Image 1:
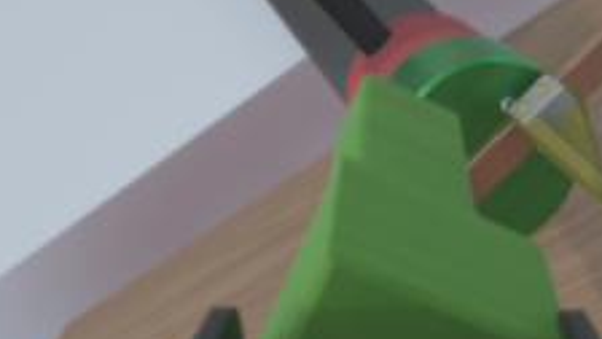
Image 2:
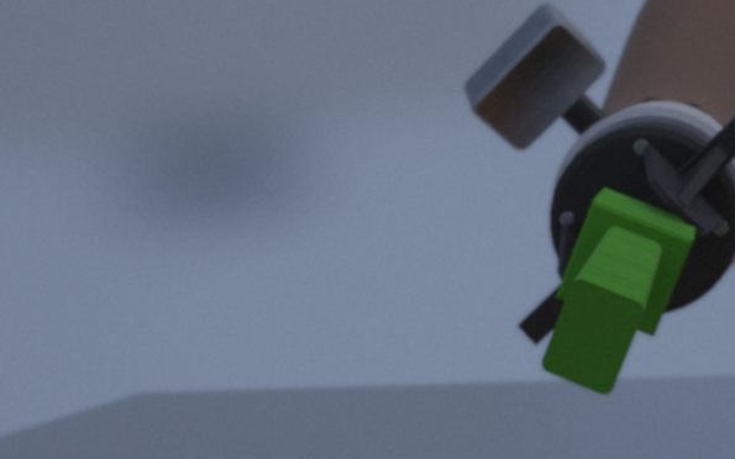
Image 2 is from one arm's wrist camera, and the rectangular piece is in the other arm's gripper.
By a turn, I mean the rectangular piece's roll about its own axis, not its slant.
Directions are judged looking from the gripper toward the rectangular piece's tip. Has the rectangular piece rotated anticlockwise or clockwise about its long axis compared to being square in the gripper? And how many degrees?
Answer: clockwise, 24°
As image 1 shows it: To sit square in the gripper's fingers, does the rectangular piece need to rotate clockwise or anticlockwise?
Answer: anticlockwise
